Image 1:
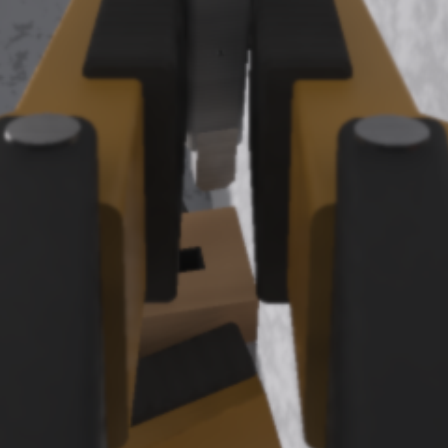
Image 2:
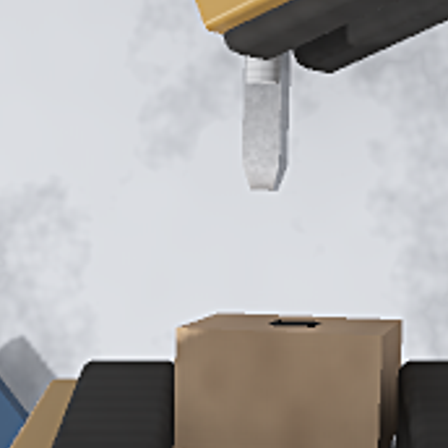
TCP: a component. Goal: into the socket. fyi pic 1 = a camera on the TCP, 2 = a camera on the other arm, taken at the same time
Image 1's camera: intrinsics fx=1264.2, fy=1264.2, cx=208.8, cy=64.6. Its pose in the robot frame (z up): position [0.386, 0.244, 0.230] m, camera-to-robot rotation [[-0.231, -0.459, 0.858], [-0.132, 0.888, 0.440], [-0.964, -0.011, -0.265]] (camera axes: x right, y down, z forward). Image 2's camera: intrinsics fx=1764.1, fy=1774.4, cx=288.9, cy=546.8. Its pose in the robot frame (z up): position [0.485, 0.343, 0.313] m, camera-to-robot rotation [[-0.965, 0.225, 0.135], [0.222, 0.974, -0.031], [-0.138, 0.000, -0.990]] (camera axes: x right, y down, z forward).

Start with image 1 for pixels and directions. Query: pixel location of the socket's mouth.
(181, 260)
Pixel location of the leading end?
(212, 184)
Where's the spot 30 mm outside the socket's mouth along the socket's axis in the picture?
(177, 68)
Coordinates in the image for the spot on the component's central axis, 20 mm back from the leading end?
(217, 50)
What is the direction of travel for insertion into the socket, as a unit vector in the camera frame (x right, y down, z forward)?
[0.00, 0.71, 0.70]
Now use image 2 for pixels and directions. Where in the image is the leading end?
(264, 190)
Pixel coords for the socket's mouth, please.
(295, 323)
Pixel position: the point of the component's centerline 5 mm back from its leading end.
(266, 115)
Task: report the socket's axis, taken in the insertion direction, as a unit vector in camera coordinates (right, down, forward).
[-0.03, 0.98, 0.20]
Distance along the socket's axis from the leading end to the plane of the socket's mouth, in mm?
9 mm
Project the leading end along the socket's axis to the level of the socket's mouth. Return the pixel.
(261, 317)
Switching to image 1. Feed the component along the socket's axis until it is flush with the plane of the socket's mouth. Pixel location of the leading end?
(212, 234)
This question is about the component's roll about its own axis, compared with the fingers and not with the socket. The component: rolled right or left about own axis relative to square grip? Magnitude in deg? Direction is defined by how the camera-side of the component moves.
right, 12.1 degrees
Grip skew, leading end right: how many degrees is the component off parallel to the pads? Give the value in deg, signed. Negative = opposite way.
-1.1
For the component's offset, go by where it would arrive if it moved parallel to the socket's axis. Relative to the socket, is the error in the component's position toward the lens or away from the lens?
Away from the lens
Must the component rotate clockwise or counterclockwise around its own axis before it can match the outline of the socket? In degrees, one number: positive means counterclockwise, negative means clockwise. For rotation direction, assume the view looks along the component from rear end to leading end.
-1.1
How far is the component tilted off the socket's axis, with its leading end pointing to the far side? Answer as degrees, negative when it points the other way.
-0.1
